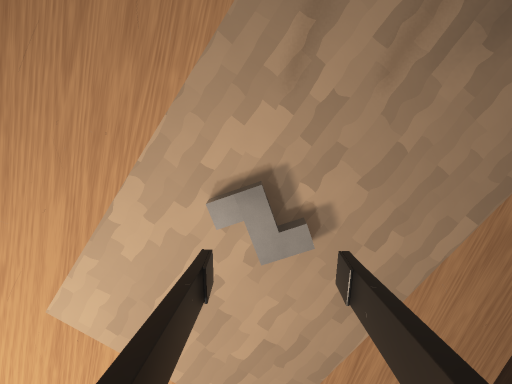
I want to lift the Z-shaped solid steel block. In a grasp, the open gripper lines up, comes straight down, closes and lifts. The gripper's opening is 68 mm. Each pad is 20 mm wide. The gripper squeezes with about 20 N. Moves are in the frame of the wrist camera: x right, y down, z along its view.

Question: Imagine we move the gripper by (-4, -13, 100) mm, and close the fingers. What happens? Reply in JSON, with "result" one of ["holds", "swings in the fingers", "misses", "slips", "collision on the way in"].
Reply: {"result": "collision on the way in"}
